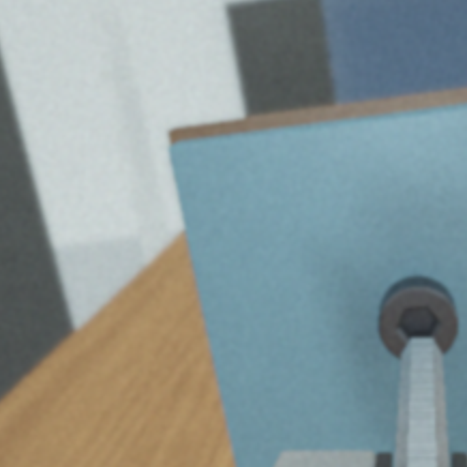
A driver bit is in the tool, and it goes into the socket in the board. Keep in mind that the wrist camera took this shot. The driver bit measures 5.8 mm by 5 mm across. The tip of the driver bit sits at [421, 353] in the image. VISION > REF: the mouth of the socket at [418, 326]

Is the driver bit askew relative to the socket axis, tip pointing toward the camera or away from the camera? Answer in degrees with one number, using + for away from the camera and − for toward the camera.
-1
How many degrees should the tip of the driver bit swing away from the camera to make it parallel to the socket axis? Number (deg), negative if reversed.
1
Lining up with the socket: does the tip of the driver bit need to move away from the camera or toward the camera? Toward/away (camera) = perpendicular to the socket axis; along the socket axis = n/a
away
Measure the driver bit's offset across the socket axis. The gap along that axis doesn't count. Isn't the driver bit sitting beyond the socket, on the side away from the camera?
No
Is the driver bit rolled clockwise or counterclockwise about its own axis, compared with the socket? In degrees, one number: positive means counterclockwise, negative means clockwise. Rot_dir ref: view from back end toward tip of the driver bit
-7
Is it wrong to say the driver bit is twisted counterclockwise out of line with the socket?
Yes
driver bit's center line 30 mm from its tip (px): [421, 448]
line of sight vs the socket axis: 18°
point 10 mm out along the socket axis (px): [419, 345]
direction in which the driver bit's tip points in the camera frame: [0.00, -0.34, 0.94]
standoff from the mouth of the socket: 23 mm
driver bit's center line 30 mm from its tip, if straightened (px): [427, 443]
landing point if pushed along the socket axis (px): [418, 307]
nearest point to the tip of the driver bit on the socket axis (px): [421, 375]
